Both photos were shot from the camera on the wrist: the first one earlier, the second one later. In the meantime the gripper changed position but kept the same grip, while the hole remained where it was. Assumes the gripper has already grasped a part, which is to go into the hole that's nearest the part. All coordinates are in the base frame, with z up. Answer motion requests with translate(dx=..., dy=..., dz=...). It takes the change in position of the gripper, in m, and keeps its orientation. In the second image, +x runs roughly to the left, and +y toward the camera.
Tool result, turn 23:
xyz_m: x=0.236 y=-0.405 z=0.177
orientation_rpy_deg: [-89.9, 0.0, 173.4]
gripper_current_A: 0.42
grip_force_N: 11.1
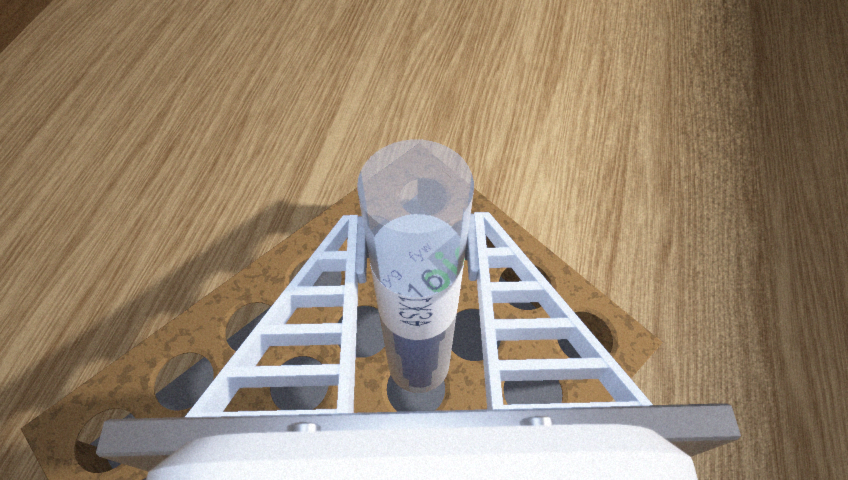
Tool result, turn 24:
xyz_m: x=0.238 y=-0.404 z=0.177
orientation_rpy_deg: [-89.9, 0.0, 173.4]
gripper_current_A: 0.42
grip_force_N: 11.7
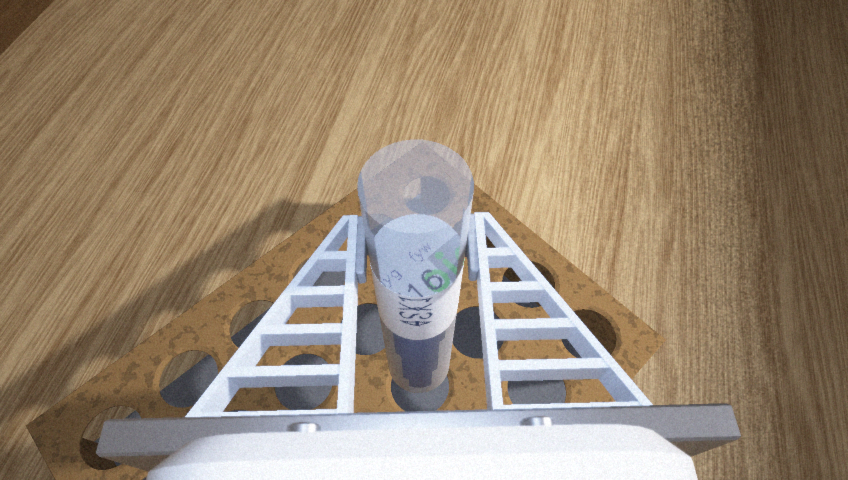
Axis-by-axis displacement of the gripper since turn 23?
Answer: x=0.002 y=0.001 z=0.000
